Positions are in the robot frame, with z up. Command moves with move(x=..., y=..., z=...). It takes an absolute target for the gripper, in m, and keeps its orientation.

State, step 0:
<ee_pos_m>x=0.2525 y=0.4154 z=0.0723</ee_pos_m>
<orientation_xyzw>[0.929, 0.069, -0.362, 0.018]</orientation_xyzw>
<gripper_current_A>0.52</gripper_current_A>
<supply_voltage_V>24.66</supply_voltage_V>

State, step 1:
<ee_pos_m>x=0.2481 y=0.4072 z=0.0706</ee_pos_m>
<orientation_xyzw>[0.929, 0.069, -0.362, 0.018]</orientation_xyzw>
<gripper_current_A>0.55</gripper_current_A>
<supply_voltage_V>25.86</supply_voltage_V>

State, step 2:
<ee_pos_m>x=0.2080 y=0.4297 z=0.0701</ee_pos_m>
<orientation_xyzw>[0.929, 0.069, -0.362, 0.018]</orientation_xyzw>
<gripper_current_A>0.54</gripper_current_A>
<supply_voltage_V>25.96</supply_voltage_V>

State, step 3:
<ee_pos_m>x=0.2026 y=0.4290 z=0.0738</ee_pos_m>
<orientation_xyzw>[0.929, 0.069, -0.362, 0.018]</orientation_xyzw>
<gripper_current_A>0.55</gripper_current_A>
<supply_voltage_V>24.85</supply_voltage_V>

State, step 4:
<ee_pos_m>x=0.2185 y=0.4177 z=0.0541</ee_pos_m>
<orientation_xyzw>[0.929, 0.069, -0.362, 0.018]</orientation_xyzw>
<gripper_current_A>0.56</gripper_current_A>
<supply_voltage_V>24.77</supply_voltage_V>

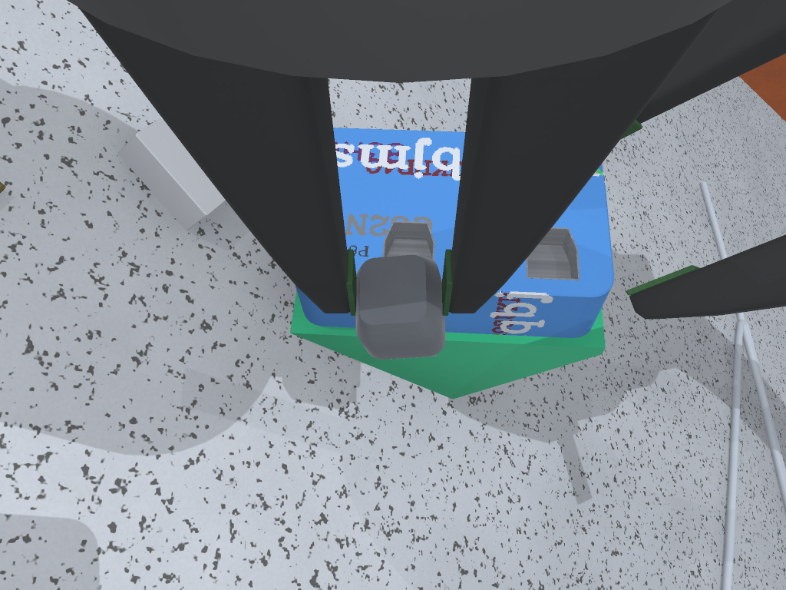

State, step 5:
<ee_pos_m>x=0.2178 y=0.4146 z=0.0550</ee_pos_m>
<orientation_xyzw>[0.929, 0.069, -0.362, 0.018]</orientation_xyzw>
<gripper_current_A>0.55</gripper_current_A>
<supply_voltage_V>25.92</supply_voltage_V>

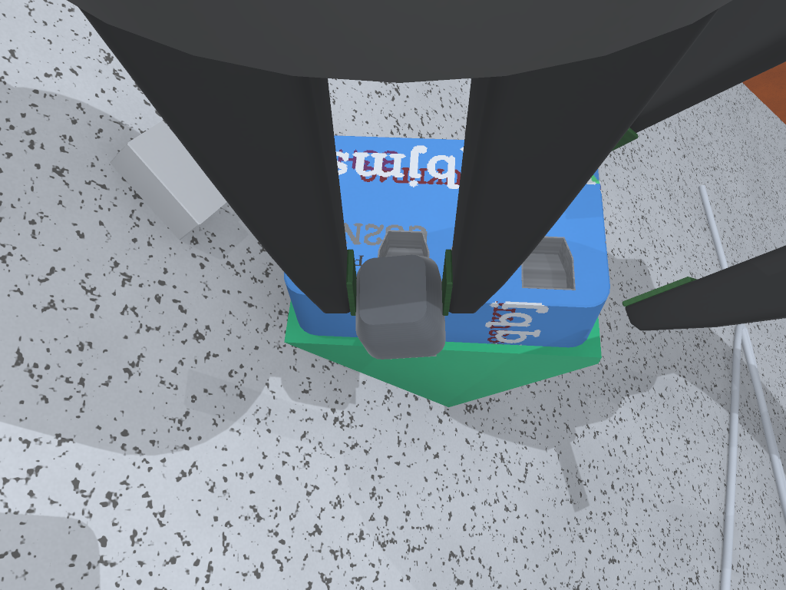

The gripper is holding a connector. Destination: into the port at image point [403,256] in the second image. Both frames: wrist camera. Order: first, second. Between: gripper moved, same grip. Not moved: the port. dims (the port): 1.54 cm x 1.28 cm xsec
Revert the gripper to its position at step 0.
move(x=0.2525, y=0.4154, z=0.0723)
